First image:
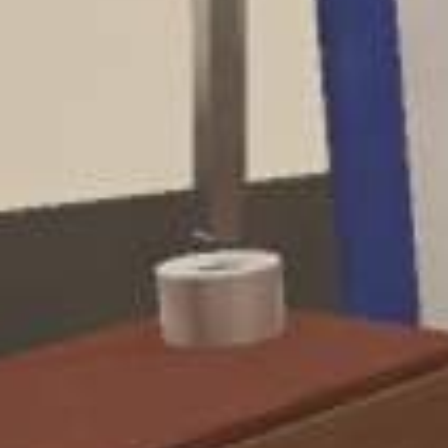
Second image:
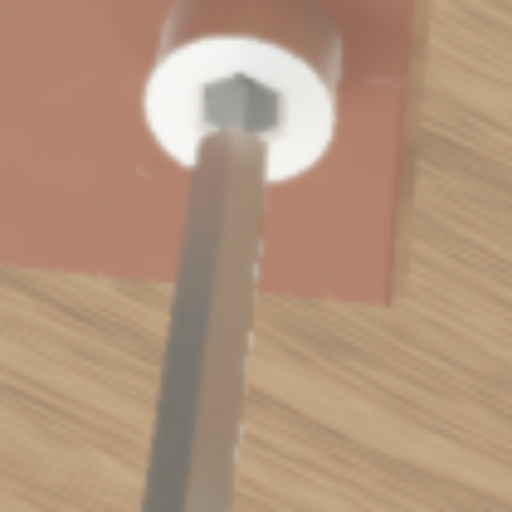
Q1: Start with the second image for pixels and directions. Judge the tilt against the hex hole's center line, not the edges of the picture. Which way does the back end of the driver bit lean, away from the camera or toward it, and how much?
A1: Away from the camera, 5 degrees.

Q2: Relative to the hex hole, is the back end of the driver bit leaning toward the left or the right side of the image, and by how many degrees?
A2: Toward the right side, 2 degrees

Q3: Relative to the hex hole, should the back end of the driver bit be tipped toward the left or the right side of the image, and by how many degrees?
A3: Toward the left side, 2 degrees
